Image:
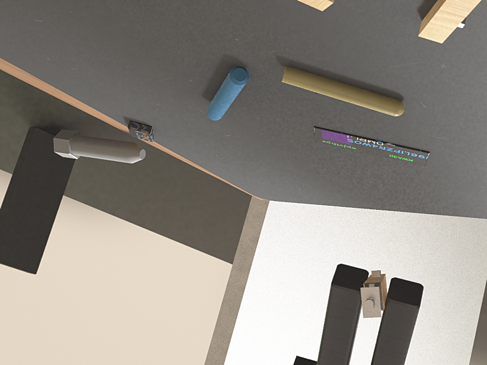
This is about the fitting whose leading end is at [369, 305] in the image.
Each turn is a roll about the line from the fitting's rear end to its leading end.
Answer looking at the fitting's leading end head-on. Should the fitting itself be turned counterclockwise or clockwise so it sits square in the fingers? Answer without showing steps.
Clockwise
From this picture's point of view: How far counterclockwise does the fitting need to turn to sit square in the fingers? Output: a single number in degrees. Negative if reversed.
-18
